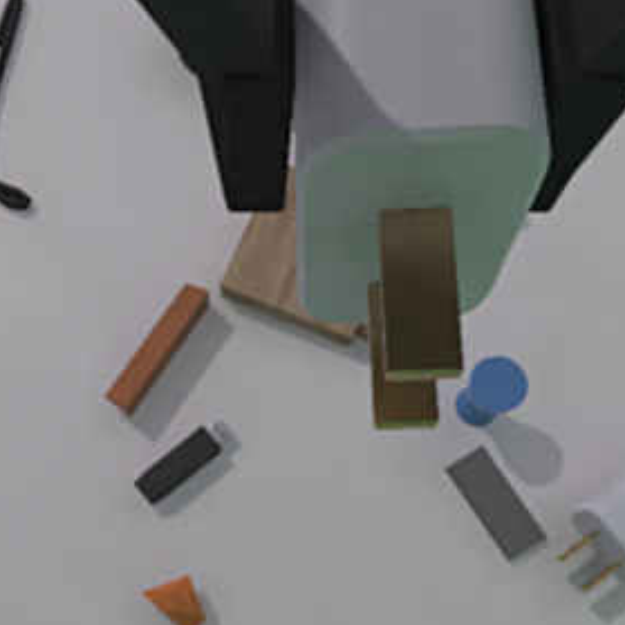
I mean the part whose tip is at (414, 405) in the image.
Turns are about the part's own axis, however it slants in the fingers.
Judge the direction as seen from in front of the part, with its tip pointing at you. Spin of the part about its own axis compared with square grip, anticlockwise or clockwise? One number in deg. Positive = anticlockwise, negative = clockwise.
5
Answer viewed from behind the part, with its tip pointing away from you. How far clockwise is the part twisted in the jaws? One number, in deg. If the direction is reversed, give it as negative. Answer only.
5
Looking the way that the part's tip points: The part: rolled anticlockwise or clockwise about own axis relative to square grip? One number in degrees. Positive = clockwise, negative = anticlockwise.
5
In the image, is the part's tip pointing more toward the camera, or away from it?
Toward
